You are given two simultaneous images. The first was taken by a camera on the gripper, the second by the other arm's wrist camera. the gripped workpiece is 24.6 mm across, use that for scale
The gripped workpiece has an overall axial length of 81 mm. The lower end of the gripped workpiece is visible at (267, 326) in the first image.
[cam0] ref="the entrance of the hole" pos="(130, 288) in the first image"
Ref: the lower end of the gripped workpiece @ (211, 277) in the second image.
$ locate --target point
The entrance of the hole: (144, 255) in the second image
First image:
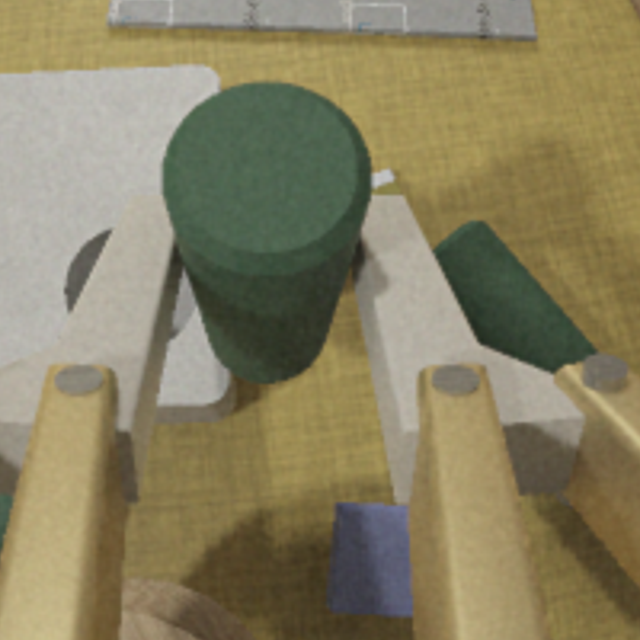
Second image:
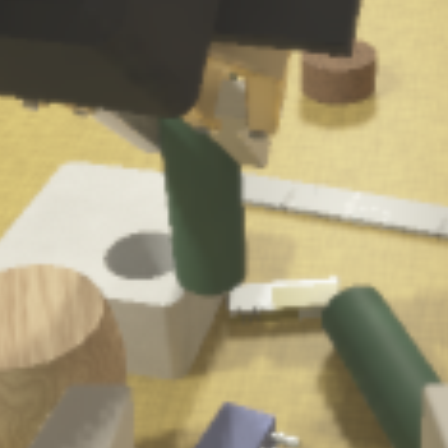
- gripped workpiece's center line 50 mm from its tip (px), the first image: (267, 251)
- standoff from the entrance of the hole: 2.3 mm
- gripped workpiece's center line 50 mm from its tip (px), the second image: (200, 149)
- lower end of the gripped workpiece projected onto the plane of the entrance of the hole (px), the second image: (212, 282)
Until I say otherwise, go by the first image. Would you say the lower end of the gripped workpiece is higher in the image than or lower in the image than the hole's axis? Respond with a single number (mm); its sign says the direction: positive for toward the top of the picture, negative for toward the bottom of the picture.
-8.5
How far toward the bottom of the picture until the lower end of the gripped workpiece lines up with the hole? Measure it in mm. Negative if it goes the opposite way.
-8.5
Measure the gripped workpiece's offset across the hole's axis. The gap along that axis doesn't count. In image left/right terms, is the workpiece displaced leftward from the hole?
No
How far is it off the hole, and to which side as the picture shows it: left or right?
28.8 mm to the right
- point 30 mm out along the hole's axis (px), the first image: (105, 242)
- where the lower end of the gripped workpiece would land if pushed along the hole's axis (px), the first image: (267, 329)
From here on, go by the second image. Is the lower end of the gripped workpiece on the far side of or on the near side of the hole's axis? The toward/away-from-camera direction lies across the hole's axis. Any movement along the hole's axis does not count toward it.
near side
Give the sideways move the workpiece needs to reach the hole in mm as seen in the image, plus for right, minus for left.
-22.2 mm
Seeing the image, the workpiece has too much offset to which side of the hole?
The right
